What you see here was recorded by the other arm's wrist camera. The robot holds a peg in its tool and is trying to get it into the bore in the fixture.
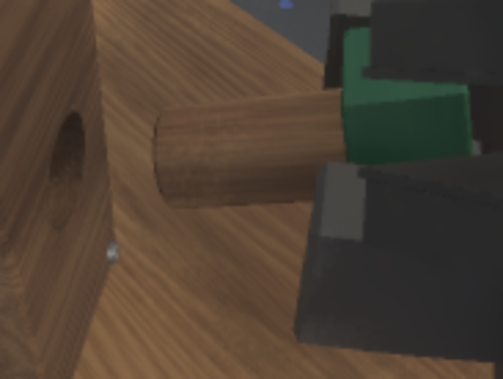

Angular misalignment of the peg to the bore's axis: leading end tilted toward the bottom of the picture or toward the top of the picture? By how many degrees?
down, 10.6°

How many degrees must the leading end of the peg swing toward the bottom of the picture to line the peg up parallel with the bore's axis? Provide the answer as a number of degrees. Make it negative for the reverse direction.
-10.6

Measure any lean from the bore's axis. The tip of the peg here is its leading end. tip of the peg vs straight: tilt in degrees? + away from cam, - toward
+11.2°

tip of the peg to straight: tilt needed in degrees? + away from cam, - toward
-11.2°

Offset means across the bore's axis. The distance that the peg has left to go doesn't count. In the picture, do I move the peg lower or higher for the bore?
Move it lower in the picture.

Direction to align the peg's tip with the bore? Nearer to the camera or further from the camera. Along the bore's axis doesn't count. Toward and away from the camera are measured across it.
further

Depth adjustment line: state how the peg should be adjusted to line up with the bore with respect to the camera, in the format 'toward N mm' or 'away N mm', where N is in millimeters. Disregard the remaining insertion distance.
away 4.2 mm

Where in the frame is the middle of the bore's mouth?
(67, 171)

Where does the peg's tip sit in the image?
(169, 157)

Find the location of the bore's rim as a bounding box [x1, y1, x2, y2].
[47, 111, 85, 231]

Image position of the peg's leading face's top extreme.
(167, 110)

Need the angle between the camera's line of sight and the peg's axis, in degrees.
70.3°

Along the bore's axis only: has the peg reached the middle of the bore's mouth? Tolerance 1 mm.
no

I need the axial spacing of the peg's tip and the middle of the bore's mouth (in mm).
17.5 mm

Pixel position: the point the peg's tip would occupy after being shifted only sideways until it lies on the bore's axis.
(169, 186)

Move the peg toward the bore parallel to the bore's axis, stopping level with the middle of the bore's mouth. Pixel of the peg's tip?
(64, 142)

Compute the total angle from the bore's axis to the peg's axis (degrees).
15.4°
